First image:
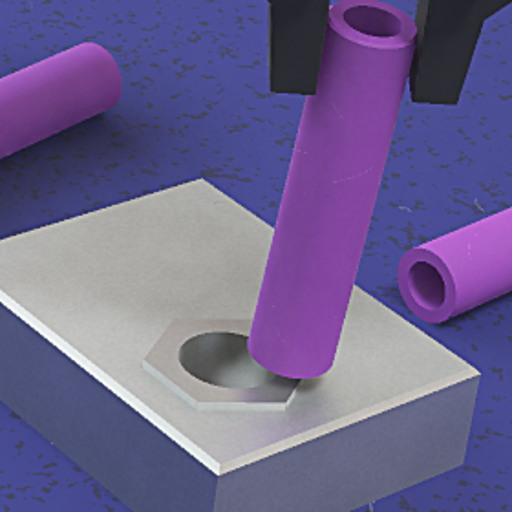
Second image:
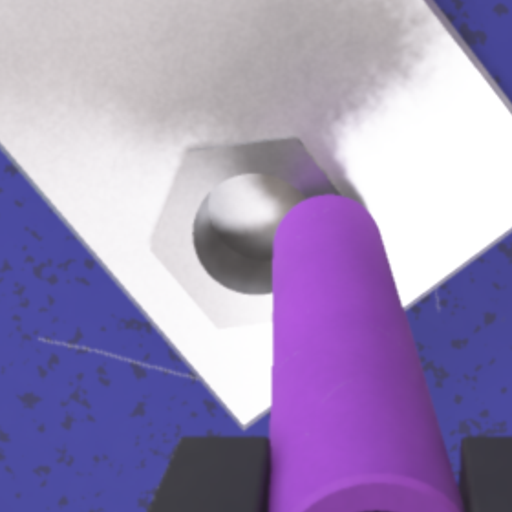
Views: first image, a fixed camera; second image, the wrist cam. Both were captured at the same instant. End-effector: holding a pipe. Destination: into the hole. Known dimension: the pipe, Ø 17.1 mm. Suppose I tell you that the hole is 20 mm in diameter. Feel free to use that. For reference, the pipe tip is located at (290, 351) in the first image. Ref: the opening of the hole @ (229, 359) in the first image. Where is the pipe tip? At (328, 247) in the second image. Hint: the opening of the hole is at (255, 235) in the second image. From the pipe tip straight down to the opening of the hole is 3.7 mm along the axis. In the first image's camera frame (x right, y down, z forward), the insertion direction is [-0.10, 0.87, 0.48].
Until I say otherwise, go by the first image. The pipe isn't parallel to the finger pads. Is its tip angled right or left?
Left
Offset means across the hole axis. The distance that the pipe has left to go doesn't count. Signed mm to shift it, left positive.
11.6 mm
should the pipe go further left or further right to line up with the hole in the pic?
further left
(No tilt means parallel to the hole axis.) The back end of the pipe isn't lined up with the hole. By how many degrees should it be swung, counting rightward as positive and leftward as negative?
-4°
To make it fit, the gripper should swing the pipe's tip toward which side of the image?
Right
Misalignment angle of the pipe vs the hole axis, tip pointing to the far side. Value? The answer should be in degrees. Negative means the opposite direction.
3
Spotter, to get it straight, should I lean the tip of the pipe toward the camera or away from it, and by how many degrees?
Toward the camera, 3°
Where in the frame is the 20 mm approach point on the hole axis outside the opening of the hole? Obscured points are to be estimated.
(241, 272)
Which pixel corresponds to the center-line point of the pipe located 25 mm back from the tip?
(316, 246)
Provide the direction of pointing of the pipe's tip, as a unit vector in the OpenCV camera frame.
[-0.17, 0.83, 0.53]
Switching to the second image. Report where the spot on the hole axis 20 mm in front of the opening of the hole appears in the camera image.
(242, 276)
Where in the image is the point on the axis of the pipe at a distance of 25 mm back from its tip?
(337, 314)
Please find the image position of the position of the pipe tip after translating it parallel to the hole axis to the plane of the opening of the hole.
(328, 240)
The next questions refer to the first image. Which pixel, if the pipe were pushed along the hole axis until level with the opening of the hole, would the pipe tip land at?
(288, 367)
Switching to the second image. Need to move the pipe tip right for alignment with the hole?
No
